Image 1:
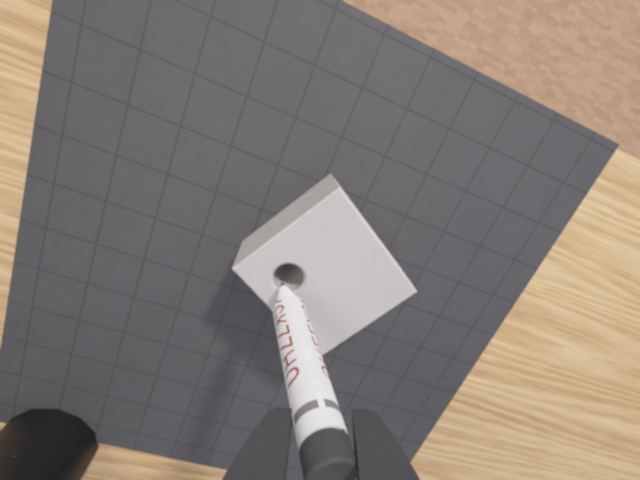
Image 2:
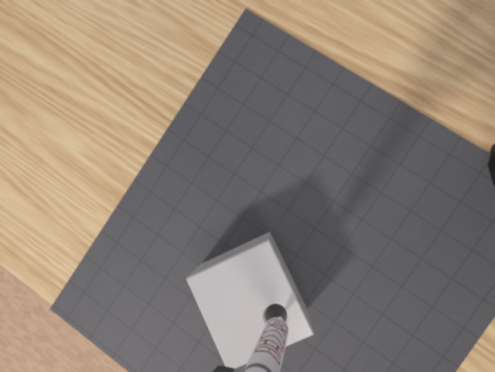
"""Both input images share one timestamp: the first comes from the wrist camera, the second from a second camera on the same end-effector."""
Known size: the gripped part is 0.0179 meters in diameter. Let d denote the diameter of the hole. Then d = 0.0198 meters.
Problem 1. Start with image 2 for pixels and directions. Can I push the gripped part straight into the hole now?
No. Swing the gripped part's back end 8° right and 6° farther from the camera, pivoting on its leading end. Move the gripped part 4.1 mm left. Then guide it straight in.
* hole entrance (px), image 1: (288, 279)
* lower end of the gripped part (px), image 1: (282, 283)
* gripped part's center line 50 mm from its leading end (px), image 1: (295, 335)
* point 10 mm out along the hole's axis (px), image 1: (288, 286)
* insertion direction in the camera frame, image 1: [-0.07, -0.34, 0.94]
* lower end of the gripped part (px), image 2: (280, 317)
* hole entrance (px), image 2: (276, 315)
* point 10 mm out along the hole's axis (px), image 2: (276, 321)
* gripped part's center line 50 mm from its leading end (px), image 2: (272, 342)
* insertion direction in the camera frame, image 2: [0.10, 0.03, 0.99]
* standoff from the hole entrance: 3.6 mm
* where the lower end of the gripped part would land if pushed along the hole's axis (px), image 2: (280, 315)
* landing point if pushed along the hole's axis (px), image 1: (282, 281)
